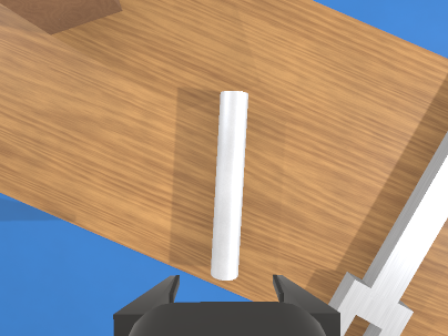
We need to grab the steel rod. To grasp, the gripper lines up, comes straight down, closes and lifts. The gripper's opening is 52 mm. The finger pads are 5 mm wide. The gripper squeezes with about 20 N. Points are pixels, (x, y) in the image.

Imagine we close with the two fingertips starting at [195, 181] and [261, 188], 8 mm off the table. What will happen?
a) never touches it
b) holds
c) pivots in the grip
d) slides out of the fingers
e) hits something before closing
b
